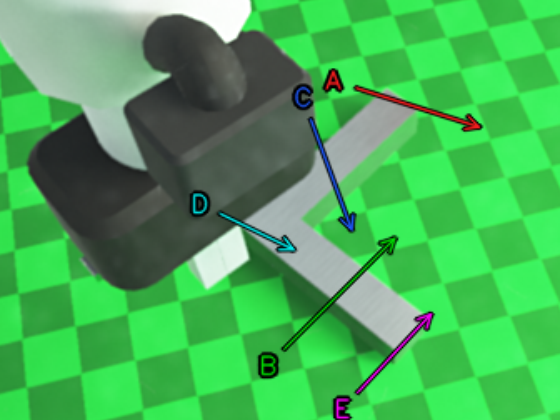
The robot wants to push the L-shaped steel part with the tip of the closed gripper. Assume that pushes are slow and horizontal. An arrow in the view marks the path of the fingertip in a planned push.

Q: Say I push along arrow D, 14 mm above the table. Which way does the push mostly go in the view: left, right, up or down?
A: right

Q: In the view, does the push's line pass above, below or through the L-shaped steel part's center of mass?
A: Below it

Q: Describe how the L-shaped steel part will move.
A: It slides, and turns counterclockwise by about 20° (seen from above).
